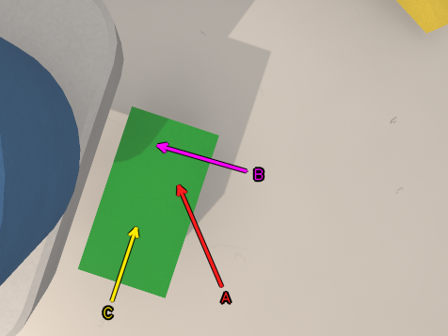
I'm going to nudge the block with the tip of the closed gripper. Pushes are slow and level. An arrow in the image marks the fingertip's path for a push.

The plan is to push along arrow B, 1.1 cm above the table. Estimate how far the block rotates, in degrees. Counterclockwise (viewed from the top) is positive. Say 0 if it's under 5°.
31
